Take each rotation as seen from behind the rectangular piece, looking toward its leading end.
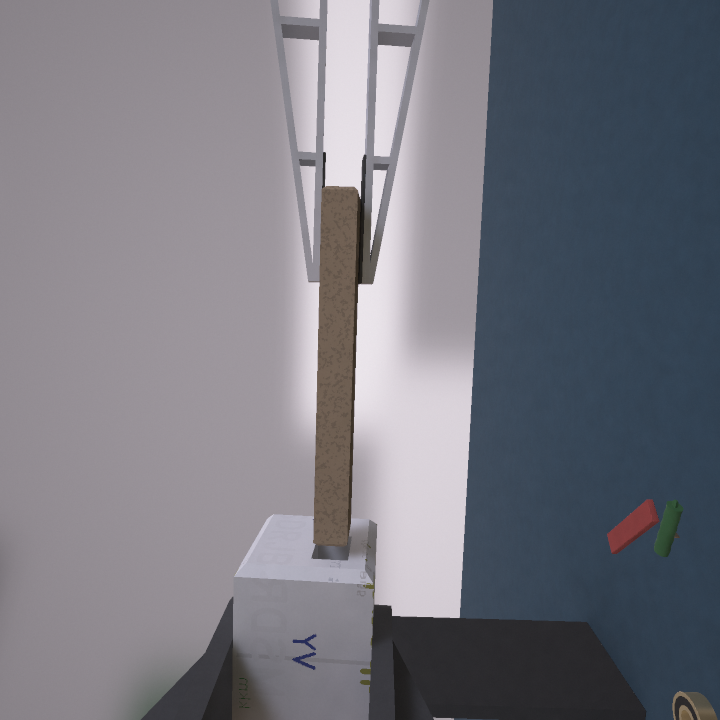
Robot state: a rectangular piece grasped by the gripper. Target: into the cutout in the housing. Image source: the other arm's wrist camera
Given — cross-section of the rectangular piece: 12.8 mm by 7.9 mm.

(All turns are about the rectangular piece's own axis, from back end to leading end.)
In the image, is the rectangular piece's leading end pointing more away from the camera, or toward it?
away
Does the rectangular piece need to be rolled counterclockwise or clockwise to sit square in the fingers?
counterclockwise
